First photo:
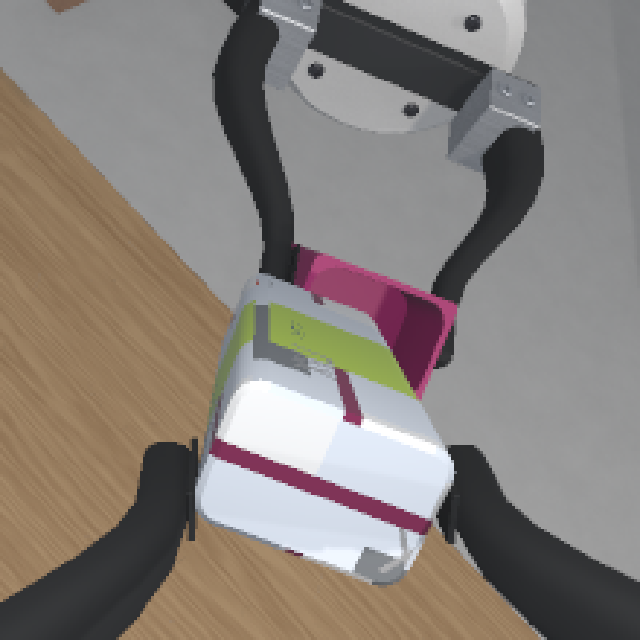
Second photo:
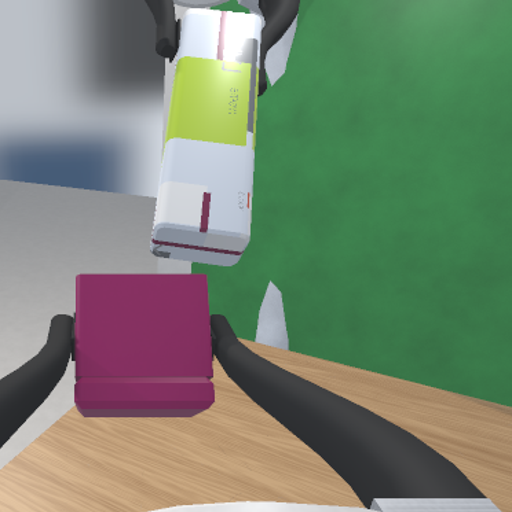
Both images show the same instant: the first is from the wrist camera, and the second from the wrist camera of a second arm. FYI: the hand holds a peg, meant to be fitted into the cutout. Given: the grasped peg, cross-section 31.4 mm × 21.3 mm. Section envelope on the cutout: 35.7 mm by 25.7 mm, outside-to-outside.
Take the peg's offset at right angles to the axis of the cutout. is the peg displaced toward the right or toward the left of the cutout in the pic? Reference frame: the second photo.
toward the right
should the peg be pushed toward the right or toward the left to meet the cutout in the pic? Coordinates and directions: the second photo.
toward the left
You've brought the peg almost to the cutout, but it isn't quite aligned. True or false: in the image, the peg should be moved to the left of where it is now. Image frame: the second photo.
True
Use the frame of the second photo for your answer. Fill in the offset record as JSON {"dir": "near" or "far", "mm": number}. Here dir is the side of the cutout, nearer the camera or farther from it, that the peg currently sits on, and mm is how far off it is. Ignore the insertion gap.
{"dir": "far", "mm": 8}
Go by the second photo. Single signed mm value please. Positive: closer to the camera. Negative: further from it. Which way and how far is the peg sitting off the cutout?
-8
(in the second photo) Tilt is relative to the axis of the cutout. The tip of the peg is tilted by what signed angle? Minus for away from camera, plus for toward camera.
+7.0°
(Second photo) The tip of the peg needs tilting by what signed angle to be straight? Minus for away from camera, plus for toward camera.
-7.0°
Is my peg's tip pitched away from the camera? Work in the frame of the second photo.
No.
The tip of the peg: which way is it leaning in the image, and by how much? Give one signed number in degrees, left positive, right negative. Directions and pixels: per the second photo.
8.0°
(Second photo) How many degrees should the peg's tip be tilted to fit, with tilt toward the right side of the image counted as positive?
8.0°
